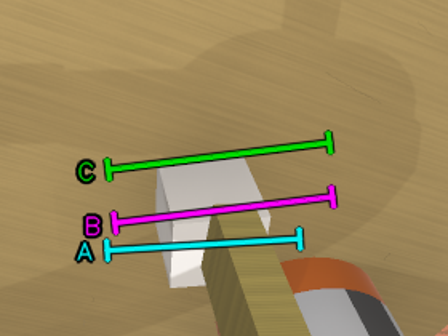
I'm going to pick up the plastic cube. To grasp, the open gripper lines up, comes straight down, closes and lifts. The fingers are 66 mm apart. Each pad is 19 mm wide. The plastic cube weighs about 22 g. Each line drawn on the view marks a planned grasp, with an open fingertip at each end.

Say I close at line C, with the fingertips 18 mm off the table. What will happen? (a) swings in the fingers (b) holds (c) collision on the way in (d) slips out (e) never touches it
e
